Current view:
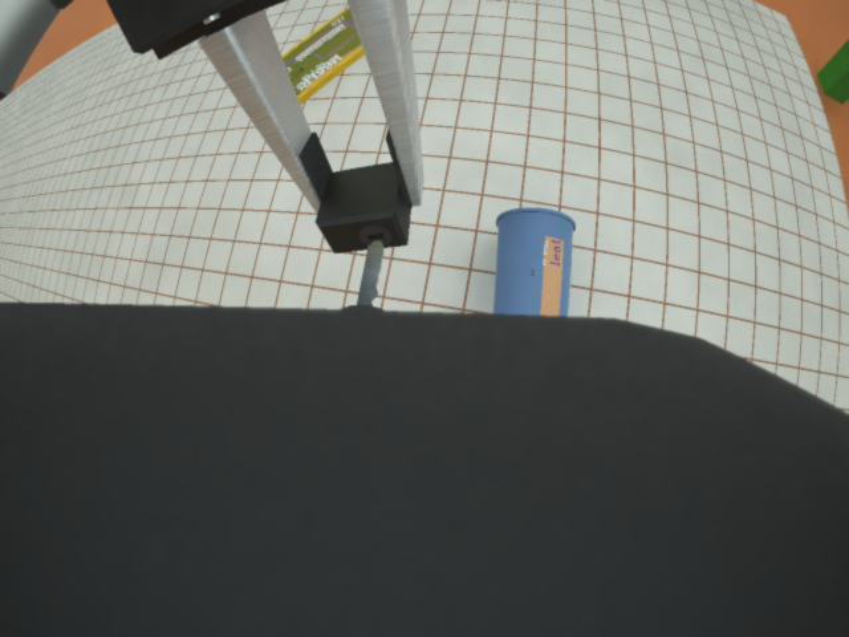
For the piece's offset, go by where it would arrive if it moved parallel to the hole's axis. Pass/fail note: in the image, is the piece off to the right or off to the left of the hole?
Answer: Off to the right
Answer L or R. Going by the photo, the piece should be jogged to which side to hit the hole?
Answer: L
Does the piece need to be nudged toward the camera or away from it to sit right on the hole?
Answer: Away from it
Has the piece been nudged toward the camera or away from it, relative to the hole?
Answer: Toward it
